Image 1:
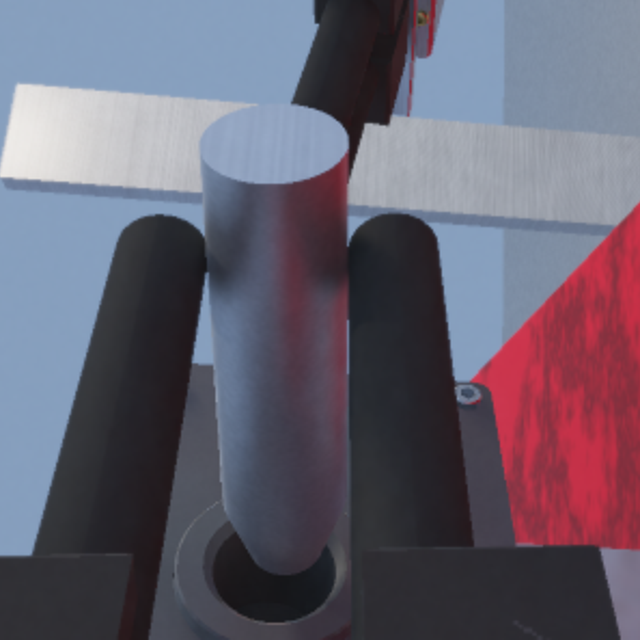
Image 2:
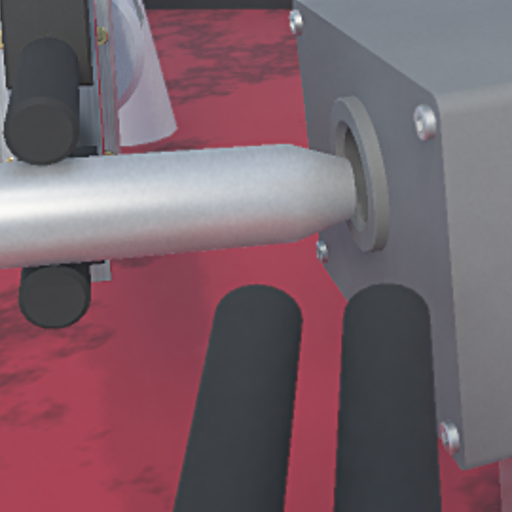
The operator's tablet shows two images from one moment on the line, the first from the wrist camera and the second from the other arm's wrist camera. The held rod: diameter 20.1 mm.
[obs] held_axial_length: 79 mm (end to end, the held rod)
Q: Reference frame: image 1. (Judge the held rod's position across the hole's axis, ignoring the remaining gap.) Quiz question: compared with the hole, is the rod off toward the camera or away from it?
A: Away from it

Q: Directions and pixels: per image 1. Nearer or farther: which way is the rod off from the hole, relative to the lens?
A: Farther

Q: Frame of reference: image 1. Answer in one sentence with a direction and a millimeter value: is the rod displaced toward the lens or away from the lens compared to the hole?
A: It is displaced 2.8 mm away from the lens.

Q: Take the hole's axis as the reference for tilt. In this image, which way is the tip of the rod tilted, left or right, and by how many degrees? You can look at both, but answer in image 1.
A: Right, 5 degrees

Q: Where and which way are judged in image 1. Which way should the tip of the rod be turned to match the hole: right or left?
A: Left

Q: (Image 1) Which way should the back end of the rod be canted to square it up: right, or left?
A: It should be canted right.

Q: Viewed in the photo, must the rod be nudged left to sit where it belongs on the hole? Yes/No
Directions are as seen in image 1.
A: Yes

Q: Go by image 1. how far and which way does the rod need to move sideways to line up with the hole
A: 1.5 mm left

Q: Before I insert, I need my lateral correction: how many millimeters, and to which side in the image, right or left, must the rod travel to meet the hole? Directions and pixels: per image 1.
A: 1.5 mm, left

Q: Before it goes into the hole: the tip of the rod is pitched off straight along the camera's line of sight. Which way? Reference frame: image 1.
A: Away from the lens
